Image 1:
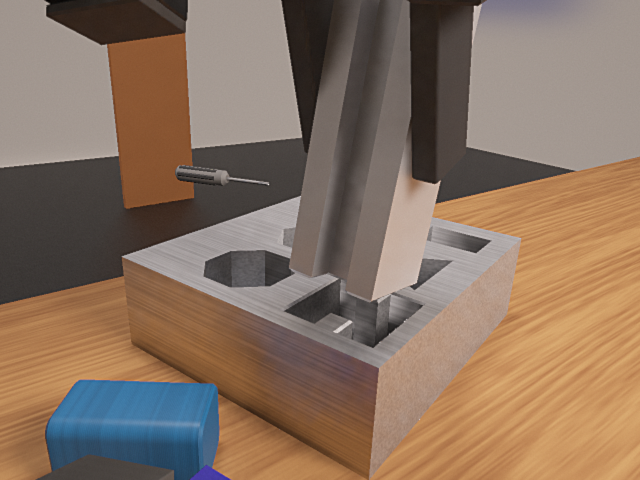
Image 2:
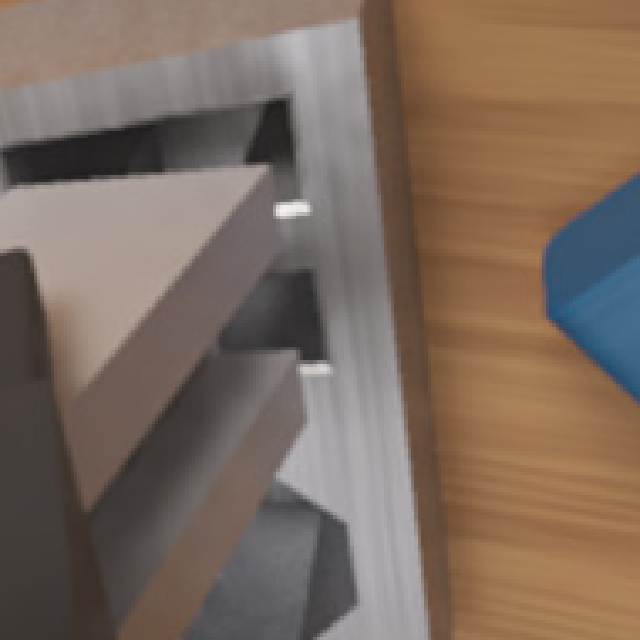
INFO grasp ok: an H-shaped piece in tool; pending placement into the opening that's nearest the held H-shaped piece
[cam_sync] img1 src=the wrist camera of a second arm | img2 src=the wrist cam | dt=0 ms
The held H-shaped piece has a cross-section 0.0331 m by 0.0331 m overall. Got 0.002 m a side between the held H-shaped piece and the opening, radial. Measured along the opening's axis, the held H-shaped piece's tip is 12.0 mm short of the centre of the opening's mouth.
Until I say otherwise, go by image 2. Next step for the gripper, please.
Tilt the H-shaped piece's rear end 10° right and 3° towards the camera, pivoting on its tip. Shift the H-shaped piece 2 mm left. Then guide it straight in.
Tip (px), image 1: (353, 278)
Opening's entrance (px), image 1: (354, 306)
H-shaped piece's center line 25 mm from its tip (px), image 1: (367, 209)
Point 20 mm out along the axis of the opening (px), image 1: (358, 255)
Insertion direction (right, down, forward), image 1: [-0.04, 0.93, 0.36]
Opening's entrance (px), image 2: (162, 259)
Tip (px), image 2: (162, 299)
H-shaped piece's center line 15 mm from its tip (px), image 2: (114, 357)
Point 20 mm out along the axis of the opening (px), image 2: (130, 334)
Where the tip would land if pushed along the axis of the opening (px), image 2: (180, 256)
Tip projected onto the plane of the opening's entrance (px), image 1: (351, 308)

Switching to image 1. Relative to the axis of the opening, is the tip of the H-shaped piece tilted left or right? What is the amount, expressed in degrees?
7° left

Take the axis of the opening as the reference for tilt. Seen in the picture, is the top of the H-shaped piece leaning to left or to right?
right
